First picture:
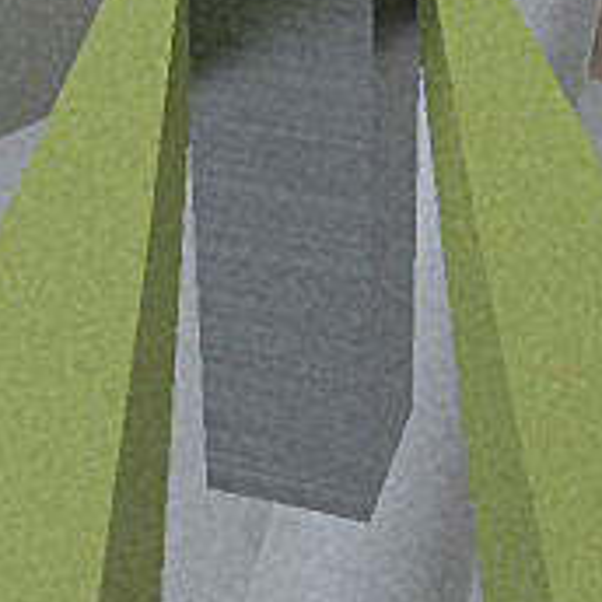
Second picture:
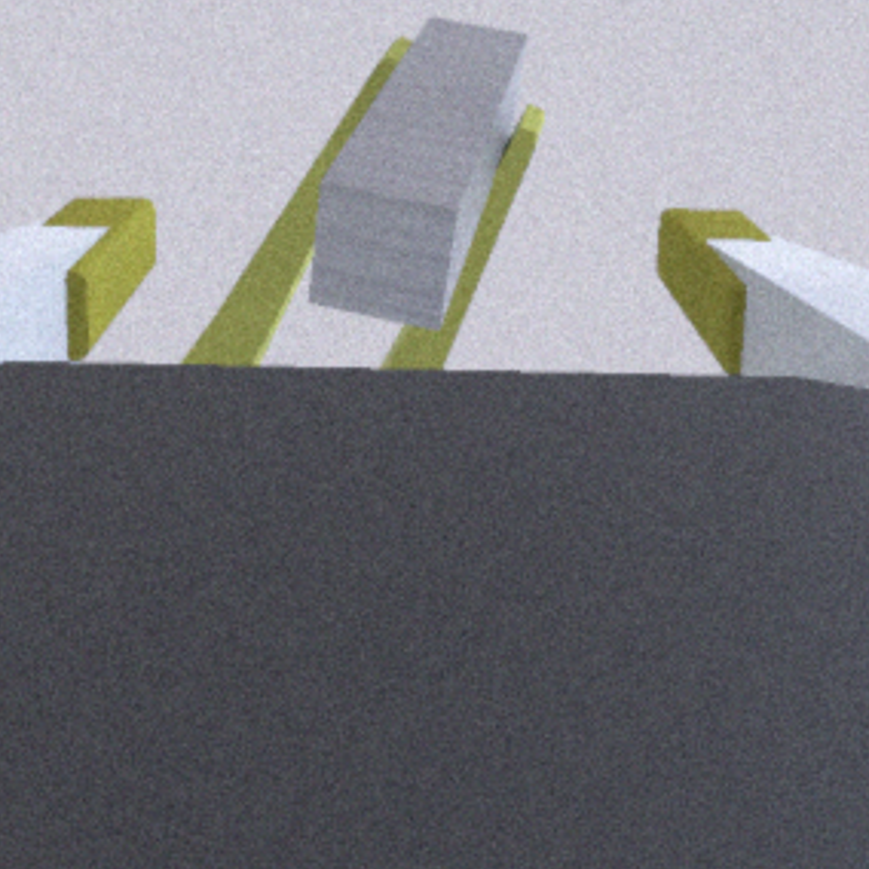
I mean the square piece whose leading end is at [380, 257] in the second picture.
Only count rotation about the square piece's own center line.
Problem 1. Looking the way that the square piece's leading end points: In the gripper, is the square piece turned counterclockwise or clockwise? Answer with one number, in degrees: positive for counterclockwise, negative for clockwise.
-18
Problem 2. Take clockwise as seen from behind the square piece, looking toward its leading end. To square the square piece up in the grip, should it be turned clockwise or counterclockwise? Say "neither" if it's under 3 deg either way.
counterclockwise
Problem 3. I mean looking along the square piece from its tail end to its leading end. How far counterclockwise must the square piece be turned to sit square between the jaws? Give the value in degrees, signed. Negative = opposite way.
18
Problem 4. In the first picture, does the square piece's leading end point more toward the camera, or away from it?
away
